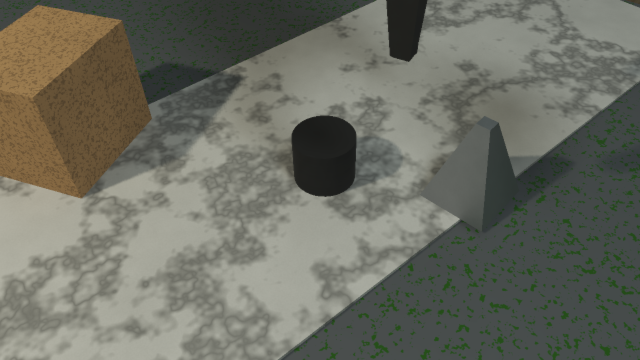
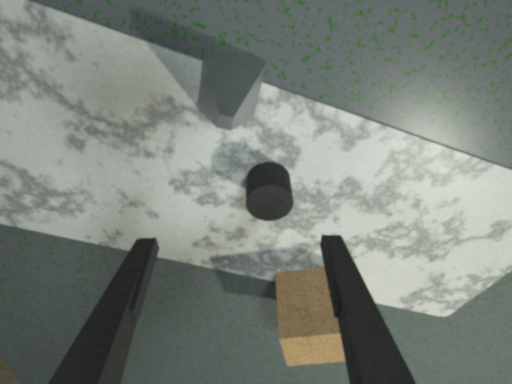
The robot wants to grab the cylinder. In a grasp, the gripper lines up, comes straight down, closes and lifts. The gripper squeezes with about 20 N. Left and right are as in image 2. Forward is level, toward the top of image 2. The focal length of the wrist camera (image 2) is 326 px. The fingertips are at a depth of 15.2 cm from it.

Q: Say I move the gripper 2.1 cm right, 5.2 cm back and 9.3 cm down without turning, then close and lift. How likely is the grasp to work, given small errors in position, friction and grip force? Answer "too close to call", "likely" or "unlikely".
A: likely
